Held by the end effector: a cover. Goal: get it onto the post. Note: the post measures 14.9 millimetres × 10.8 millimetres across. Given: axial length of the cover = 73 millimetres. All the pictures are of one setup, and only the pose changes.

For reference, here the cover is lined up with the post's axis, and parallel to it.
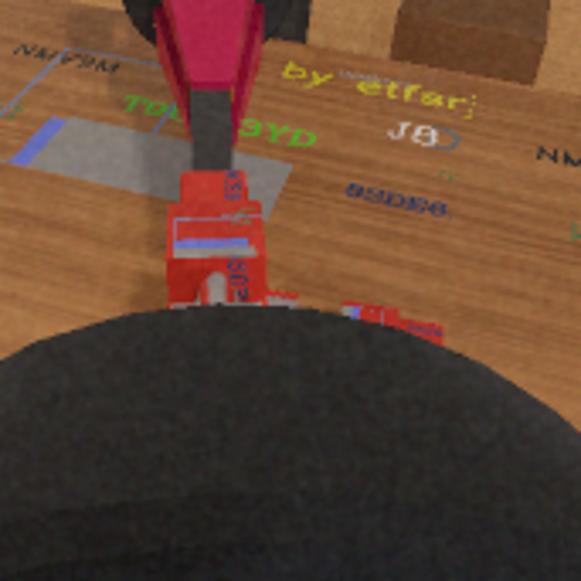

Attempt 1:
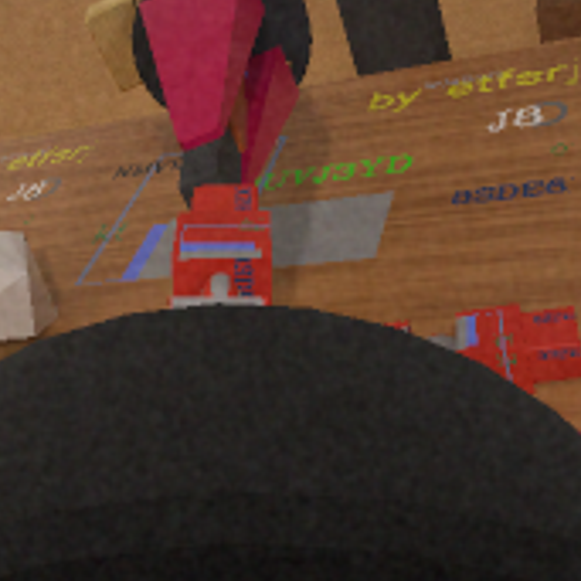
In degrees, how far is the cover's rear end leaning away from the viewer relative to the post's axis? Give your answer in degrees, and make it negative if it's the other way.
1
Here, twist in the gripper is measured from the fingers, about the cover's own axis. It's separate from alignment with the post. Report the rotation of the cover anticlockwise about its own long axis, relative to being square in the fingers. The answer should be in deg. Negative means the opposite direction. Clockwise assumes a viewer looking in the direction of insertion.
0
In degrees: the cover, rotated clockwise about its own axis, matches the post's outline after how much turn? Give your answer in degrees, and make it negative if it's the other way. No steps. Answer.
-22
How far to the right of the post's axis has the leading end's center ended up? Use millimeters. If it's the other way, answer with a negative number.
4.5
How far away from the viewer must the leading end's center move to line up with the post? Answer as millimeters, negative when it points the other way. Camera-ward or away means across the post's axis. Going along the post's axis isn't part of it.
1.5
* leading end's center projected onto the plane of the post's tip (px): (227, 200)
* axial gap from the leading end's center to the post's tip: 11.9 mm

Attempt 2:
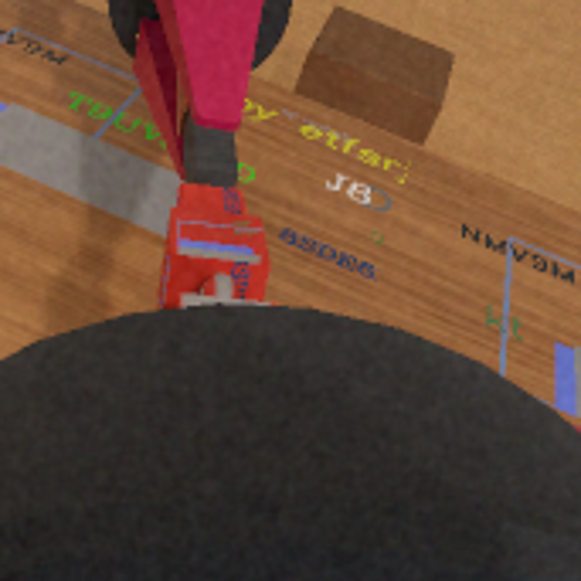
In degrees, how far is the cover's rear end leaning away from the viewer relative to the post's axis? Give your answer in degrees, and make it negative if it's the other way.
-5
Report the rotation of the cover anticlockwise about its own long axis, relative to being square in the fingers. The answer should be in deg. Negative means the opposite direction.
-11
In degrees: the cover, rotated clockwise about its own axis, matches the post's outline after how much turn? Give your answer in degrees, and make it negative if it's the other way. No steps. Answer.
3
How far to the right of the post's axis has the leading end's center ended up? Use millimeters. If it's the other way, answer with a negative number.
-1.9
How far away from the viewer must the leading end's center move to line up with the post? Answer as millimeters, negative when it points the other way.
0.6
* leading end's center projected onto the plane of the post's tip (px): (204, 194)
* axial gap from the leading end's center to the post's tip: 12.7 mm
